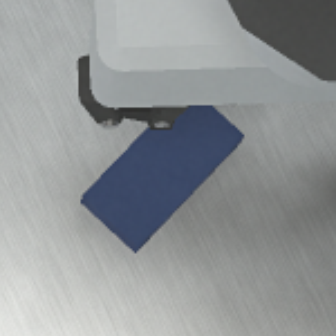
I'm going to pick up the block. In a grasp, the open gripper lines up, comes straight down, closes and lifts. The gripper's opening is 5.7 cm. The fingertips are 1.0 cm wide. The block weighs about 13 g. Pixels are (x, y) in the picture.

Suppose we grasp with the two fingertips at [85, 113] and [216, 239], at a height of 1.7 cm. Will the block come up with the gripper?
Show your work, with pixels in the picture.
Way in: clear.
Between the pads: nothing. They close 0.5 cm short of it.
Answer: No
